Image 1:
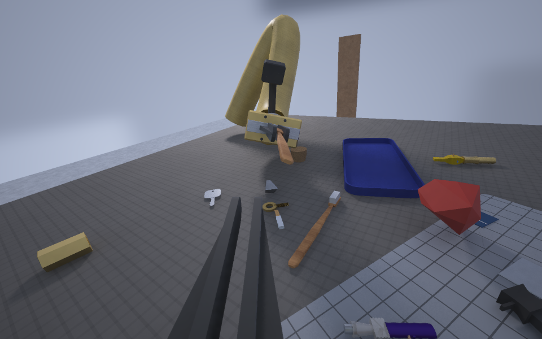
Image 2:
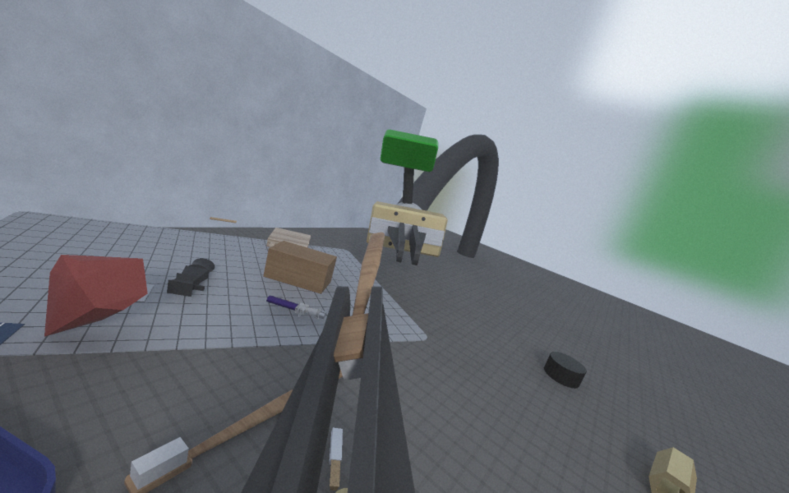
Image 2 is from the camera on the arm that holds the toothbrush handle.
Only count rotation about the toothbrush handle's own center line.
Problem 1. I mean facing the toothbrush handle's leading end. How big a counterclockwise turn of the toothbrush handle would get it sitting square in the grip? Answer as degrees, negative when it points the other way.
12
